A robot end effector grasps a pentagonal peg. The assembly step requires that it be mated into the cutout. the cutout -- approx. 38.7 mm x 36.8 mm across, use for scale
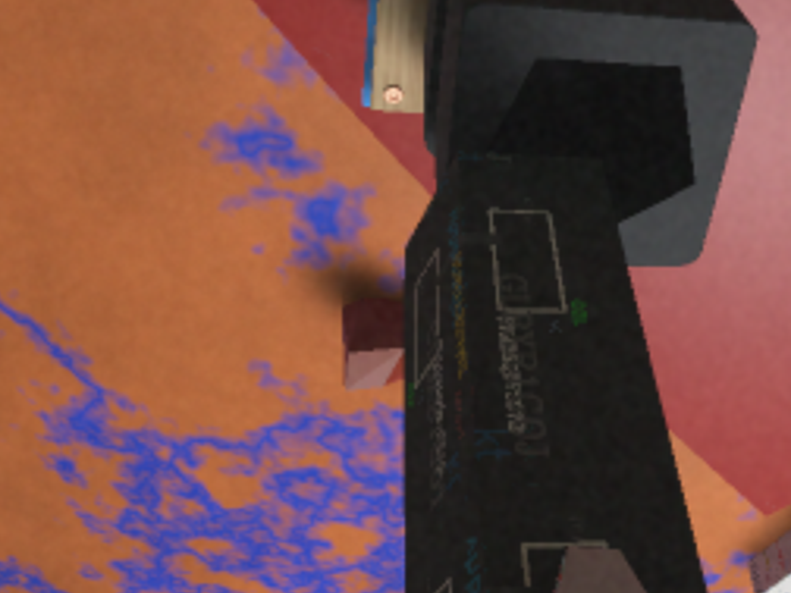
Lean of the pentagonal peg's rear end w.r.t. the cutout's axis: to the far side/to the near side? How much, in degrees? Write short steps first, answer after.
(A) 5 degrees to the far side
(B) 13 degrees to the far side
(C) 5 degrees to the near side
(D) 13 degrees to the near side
Tip at [517, 228]
50 mm back along its center line: [549, 477]
If it were straight, that would be at [556, 455]
The difference has a component of 20.9 px to the far side
At about 4.59 px/mm, that's 20.9 / 4.59 = 4.6 mm
Its rear end leans asin(4.6 / 50) = 5° that way, so its tip points to the near side
Final answer: A
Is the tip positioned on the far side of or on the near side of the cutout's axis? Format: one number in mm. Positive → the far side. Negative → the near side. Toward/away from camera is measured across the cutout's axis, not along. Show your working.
Tip at [517, 228], cutout at [593, 149]
Gap along the axis ≈ 3.2 mm
Pushed straight in, it lands at [515, 217]
Its miss has a component of 48.3 px to the far side
Scale that way ≈ 4.78 px/mm
Offset = 48.3 / 4.78 = 10.1 mm
Final answer: +10.1
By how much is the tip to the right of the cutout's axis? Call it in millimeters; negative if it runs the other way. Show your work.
Tip at [517, 228], cutout at [593, 149]
Gap along the axis ≈ 3.2 mm
Pushed straight in, it lands at [515, 217]
Its miss has a component of 91.4 px left
Scale that way ≈ 5.9 px/mm
Offset = 91.4 / 5.9 = 15.5 mm
Final answer: -15.5
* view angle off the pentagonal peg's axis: 43 degrees
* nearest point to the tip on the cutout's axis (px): [597, 160]
